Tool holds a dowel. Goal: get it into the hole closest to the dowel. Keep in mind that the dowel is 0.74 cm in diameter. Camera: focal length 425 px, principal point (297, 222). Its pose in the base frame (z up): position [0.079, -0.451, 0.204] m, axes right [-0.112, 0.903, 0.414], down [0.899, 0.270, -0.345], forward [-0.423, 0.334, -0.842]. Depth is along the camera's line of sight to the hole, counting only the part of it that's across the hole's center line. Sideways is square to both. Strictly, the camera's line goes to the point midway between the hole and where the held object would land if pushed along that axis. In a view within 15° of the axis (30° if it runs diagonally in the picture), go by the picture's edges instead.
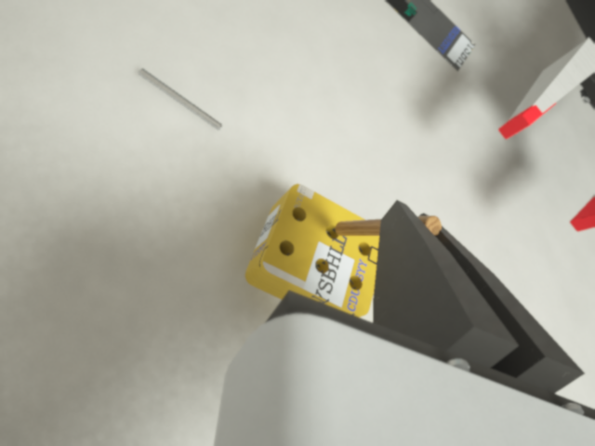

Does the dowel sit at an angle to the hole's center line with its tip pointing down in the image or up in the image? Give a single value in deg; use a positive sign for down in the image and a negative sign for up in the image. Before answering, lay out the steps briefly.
Tip at (341, 228)
50 mm back along its center line: (407, 226)
If it were straight, that would be at (405, 186)
The difference has a component of 34.3 px down in the image
At about 2.58 px/mm, that's 34.3 / 2.58 = 13.3 mm
Its tail end leans asin(13.3 / 50) = 15° that way, so its tip points up in the image
Answer: -15

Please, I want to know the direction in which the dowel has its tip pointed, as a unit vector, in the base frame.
[-0.31, -0.06, -0.95]

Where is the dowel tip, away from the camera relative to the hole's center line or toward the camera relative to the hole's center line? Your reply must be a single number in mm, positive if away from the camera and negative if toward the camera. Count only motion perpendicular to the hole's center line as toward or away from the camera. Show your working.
Tip at (341, 228), hole at (332, 232)
Gap along the axis ≈ 9.3 mm
Pushed straight in, it lands at (332, 234)
Its miss has a component of 1.9 px toward the camera
Scale that way ≈ 1.59 px/mm
Offset = 1.9 / 1.59 = 1.2 mm
Answer: -1.2

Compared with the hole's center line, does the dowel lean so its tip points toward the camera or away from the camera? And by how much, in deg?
away, 11°

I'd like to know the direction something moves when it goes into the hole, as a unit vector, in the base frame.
[0.00, 0.00, -1.00]

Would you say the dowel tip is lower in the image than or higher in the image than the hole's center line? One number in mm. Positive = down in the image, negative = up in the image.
1.0

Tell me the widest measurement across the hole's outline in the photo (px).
15 px

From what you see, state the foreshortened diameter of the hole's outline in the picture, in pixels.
12 px

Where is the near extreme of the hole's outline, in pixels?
(327, 235)

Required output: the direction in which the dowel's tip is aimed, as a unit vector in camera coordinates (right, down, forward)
[-0.41, 0.03, 0.91]

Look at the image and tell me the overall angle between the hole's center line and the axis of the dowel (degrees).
19°
